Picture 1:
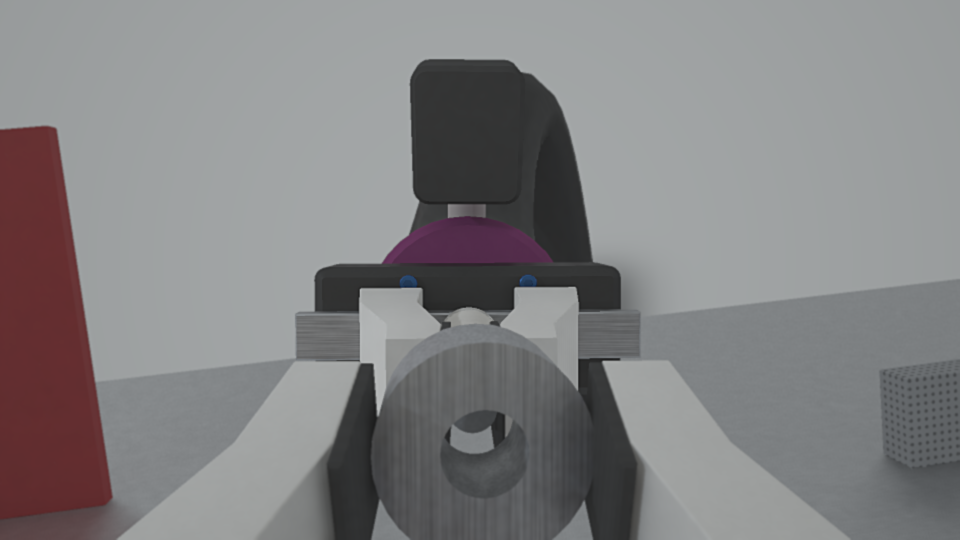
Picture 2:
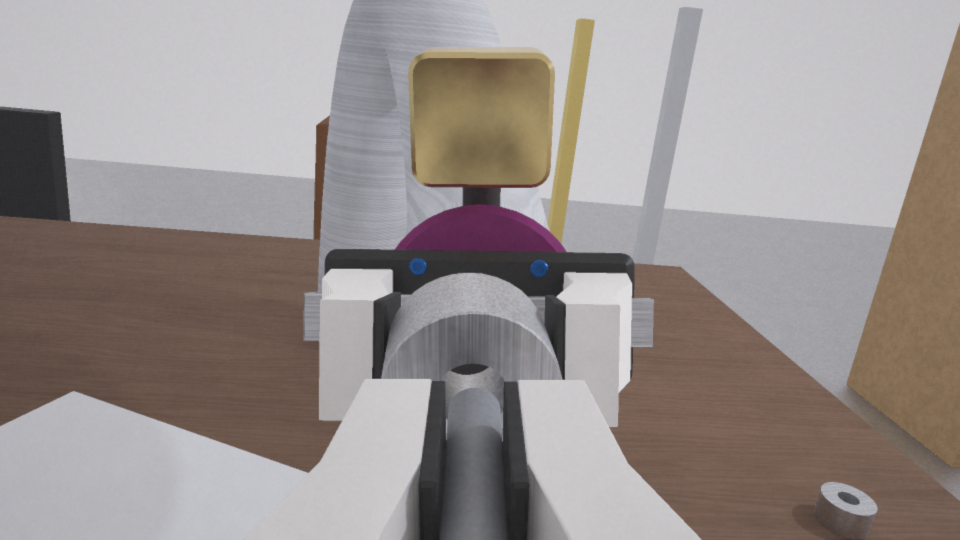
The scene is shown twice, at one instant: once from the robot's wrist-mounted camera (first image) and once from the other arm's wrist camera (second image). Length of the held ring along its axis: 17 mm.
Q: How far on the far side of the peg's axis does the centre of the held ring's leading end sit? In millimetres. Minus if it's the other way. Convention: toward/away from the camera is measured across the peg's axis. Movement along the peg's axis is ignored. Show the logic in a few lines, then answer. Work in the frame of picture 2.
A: Picture 2: leading end at (472, 396), peg at (474, 410)
Picture 1: leading end at (475, 416), peg at (472, 409)
Let g be the gap along the axis, d the offset away from picture 2's camera, and s the offset to the right in picture 2
s ≈ -0.4 mm
In picture 2 it looks 2.2 mm out along the axis: 0.54 g - 0.84 d = 2.2
In picture 1 it looks 1.2 mm out along the axis: 0.27 g + 0.96 d - 0.04 s = 1.2
Solving: g = 4.2 mm, d = 0.1 mm
Final answer: 0.1

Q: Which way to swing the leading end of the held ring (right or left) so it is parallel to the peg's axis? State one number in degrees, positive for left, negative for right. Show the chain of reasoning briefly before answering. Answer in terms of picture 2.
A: Leading end at (472, 396)
10 mm back along its center line: (469, 365)
If it were straight, that would be at (472, 365)
The difference has a component of 3.1 px left
At about 5.74 px/mm, that's 3.1 / 5.74 = 0.5 mm
Its rear end leans asin(0.5 / 10) = 3° that way, so its leading end points right
Final answer: 3

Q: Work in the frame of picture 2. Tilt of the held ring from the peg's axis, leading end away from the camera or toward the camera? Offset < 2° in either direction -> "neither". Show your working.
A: Leading end at (472, 396)
10 mm back along its center line: (469, 365)
If it were straight, that would be at (472, 365)
The difference has a component of 0.1 px away from the camera
At about 5.09 px/mm, that's 0.1 / 5.09 = 0.0 mm
Its rear end leans asin(0.0 / 10) = 0° that way
Final answer: neither
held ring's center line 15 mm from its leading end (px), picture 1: (483, 449)
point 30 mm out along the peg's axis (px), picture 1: (476, 481)
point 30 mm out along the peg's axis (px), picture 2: (474, 325)
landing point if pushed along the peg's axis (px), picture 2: (471, 410)
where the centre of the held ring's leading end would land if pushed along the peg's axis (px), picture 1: (475, 409)
